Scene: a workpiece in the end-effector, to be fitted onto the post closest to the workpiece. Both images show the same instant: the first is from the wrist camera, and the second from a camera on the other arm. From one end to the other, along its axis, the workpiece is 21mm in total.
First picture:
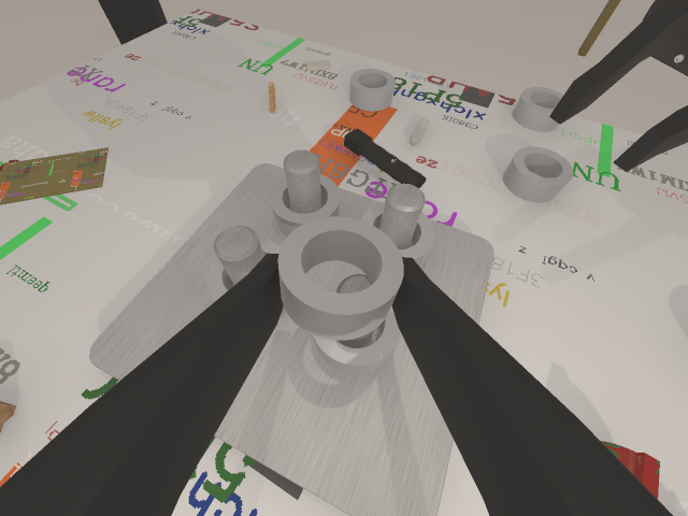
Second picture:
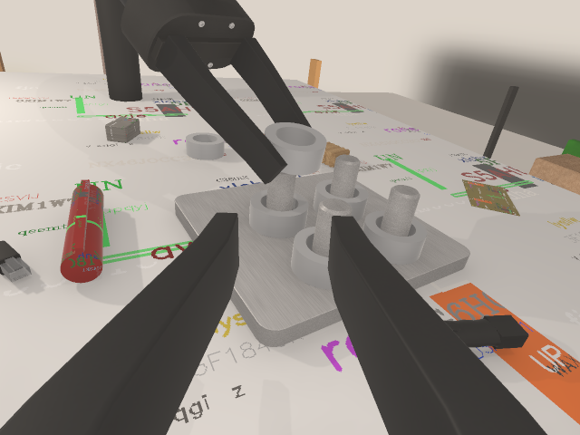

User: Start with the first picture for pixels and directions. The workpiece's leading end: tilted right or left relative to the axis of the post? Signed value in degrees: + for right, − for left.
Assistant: -4
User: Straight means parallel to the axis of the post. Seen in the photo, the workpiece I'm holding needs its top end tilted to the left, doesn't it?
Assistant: Yes
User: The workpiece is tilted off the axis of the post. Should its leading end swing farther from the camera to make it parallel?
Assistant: Yes
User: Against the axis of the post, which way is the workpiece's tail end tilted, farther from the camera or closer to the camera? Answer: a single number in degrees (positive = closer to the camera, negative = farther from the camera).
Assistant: -8
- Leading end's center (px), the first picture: (337,288)
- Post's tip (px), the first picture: (360,293)
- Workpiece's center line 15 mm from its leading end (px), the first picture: (340,268)
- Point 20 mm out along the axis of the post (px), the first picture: (363,271)
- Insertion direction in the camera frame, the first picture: [-0.03, 0.54, 0.84]
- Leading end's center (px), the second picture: (291,159)
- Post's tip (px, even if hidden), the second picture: (283,166)
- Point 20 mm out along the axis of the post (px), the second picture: (285,142)
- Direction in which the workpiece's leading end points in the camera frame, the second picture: [-0.17, 0.78, 0.60]
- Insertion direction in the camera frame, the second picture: [-0.11, 0.86, 0.49]
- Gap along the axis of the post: 4.0 mm
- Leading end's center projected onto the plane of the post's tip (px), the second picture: (290,163)
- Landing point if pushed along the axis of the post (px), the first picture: (337,292)
